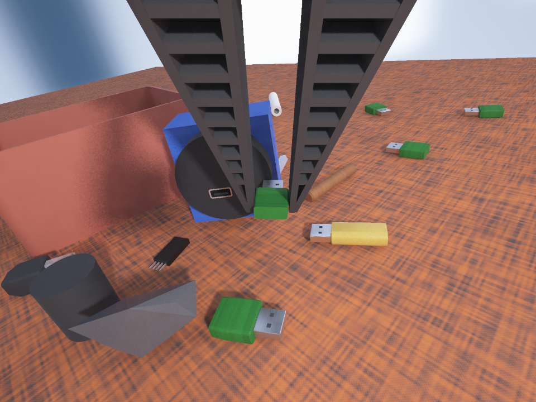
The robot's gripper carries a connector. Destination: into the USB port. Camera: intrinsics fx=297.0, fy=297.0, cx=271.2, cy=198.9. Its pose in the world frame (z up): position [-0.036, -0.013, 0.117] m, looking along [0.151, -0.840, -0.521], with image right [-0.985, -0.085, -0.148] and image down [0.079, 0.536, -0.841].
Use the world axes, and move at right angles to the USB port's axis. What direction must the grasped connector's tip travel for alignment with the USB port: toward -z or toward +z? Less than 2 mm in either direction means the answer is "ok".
-z

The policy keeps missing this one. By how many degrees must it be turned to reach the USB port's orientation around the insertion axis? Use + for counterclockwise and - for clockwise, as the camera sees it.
9°

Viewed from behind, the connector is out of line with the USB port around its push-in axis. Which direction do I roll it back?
Counterclockwise

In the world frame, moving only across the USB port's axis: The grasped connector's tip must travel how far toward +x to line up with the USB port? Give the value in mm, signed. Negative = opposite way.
+33.4

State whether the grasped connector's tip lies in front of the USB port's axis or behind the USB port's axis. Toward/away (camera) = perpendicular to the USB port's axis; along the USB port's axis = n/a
in front

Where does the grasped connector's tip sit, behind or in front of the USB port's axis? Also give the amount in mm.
14.8 mm in front

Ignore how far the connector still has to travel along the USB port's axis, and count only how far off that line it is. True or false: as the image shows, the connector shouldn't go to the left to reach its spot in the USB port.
False

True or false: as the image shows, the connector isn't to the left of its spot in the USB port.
True

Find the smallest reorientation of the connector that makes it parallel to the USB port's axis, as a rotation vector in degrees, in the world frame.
[0, 0, 1]

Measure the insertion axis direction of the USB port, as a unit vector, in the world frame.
[0.06, -1.00, 0.00]

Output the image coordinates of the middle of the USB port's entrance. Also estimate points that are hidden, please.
(220,193)

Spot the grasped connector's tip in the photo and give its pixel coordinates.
(273,182)

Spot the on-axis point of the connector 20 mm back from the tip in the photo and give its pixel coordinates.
(271,201)

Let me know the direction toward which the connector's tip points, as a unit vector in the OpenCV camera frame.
[0.05, -0.54, 0.84]

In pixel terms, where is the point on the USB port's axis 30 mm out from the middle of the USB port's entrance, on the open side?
(211,221)

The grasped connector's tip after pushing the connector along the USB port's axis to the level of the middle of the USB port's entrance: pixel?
(273,181)
